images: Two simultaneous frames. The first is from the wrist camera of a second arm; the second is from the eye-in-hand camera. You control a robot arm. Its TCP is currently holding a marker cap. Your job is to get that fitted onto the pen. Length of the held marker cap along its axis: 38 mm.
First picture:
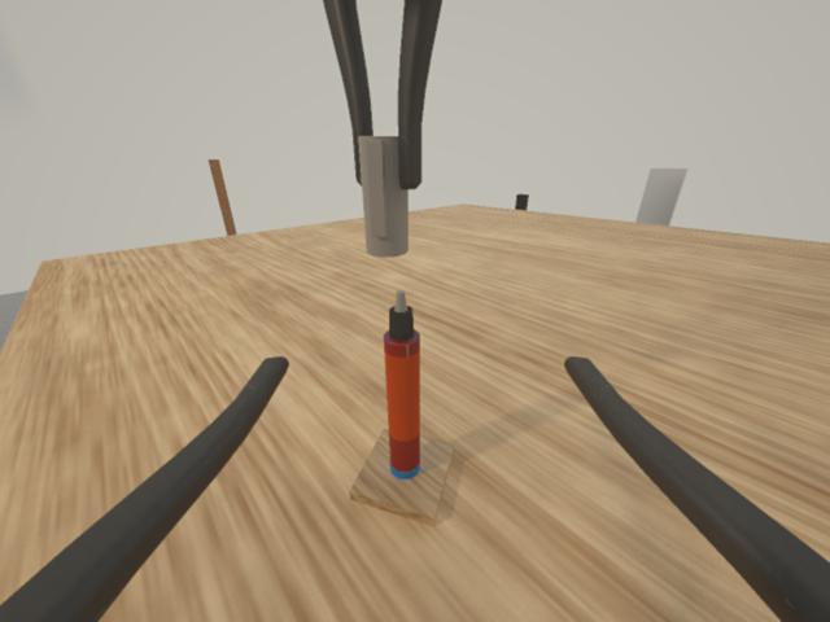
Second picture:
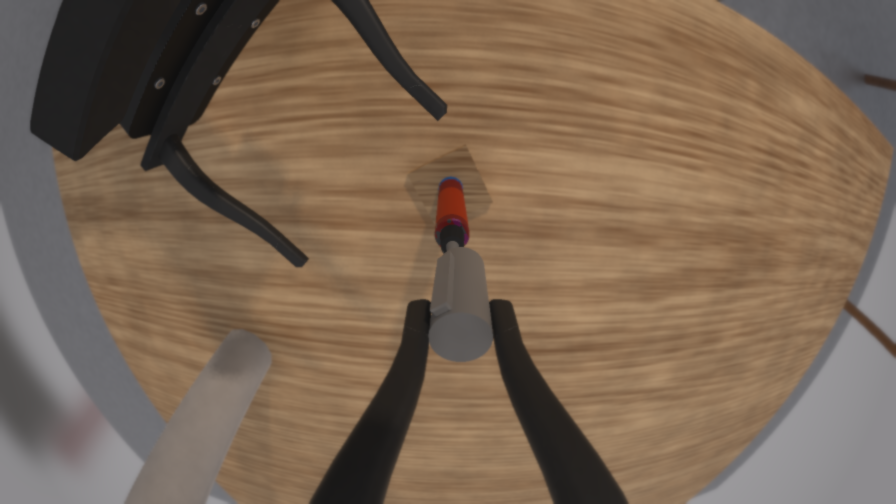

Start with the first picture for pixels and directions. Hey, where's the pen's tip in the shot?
[400, 291]
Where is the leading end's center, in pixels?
[387, 251]
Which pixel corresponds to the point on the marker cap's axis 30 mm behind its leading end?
[384, 162]
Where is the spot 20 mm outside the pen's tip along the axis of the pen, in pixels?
[399, 241]
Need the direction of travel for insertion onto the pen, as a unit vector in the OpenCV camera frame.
[0.01, 0.91, 0.42]
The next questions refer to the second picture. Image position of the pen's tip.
[452, 255]
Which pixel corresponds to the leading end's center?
[461, 267]
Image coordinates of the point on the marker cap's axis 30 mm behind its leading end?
[460, 320]
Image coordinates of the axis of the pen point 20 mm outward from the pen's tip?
[453, 282]
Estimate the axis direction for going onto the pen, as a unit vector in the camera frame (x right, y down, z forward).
[0.00, -0.44, 0.90]
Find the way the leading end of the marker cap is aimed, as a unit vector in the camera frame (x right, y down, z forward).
[0.04, -0.42, 0.91]
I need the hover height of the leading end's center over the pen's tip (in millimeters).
17 mm
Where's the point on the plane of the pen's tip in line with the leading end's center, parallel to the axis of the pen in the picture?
[459, 247]
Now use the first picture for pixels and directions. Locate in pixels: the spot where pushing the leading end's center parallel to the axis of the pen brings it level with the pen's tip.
[389, 292]
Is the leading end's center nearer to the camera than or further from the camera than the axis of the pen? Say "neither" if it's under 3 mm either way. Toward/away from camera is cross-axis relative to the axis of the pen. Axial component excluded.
neither
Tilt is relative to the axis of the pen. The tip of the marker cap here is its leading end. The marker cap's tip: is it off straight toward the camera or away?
Away, by 2.4°.
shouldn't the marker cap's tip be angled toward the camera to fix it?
yes
